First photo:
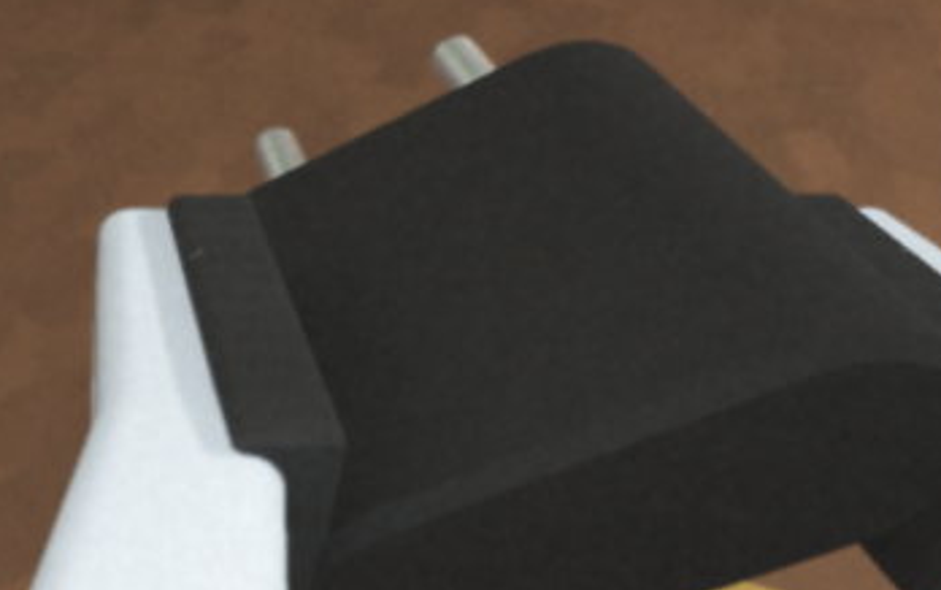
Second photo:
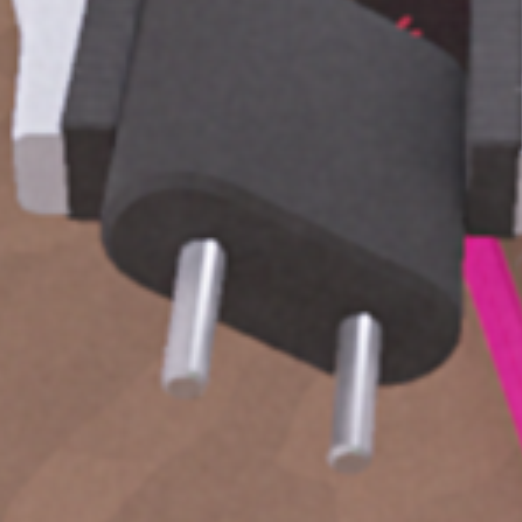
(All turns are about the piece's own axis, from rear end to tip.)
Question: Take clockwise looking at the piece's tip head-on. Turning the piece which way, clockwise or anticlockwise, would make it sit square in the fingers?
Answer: anticlockwise
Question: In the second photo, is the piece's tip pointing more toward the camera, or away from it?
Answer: toward
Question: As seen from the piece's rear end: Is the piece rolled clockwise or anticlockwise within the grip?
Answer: anticlockwise
